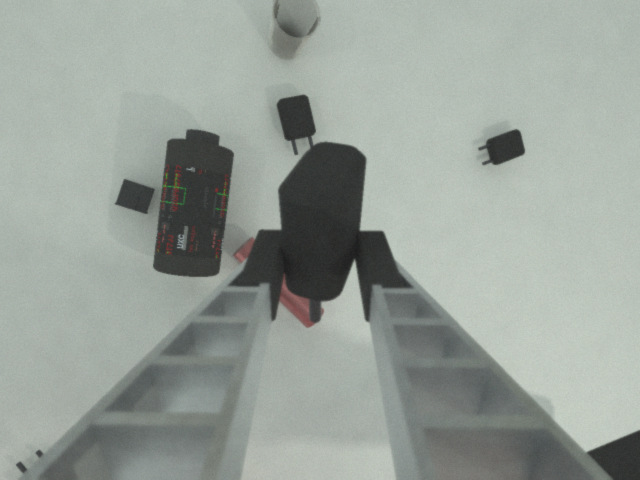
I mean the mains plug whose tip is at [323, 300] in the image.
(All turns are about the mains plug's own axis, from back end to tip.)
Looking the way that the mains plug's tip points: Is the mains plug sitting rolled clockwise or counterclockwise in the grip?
clockwise

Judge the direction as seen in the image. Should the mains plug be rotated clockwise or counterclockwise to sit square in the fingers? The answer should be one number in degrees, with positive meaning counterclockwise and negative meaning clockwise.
18

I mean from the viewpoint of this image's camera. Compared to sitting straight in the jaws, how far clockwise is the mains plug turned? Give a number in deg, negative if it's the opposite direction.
18
